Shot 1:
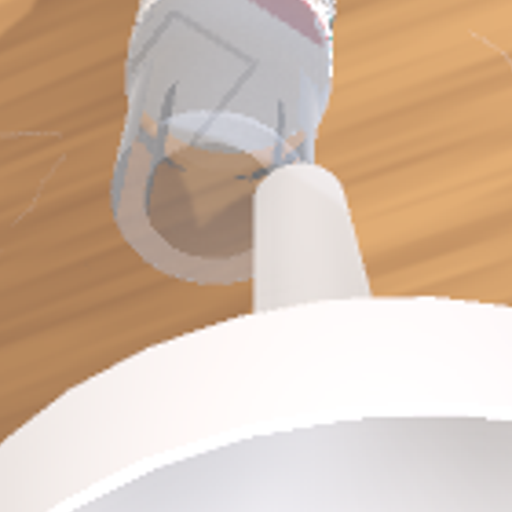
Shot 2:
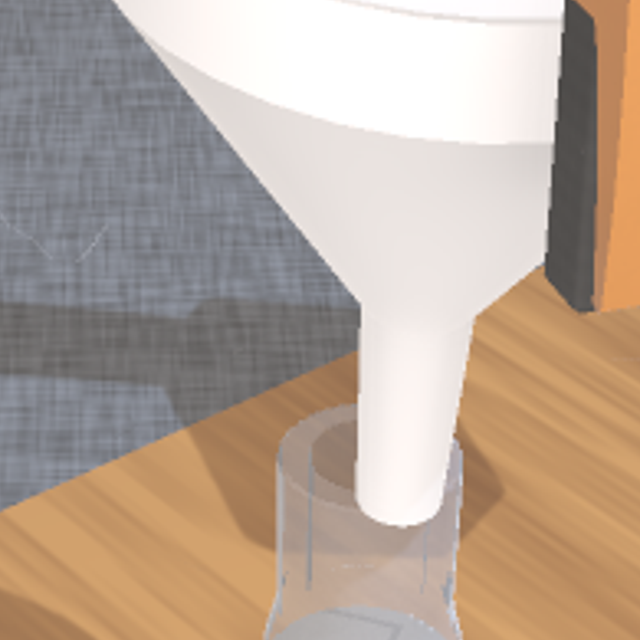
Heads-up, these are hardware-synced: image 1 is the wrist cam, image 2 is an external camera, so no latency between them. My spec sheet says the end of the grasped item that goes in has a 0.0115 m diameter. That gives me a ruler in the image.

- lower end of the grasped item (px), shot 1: (299, 202)
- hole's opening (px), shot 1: (211, 202)
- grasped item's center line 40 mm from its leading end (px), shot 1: (333, 456)
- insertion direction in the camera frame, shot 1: [-0.05, -0.69, 0.73]
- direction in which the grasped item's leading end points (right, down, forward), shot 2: [-0.07, 0.64, 0.77]
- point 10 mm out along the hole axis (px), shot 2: (374, 378)
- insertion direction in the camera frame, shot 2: [-0.04, 0.70, 0.71]
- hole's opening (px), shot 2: (370, 455)
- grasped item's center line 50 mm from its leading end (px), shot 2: (441, 80)
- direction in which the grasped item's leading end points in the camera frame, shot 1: [-0.14, -0.68, 0.72]

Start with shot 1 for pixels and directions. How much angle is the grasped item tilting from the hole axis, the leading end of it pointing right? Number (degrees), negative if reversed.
-5.2

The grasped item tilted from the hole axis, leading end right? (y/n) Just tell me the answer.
no
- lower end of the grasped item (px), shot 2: (398, 497)
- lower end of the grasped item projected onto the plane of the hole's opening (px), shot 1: (299, 200)
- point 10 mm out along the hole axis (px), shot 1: (204, 255)
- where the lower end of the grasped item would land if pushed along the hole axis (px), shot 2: (398, 501)

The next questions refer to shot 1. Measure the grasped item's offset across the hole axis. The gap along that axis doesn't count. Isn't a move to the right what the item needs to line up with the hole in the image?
No

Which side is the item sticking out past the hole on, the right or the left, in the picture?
right

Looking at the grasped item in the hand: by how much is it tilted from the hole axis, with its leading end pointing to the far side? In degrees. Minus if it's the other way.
0.8

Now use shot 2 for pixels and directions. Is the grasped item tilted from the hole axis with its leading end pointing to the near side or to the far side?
far side

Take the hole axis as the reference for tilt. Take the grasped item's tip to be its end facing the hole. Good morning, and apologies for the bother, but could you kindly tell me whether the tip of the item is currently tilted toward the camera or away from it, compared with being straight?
Away
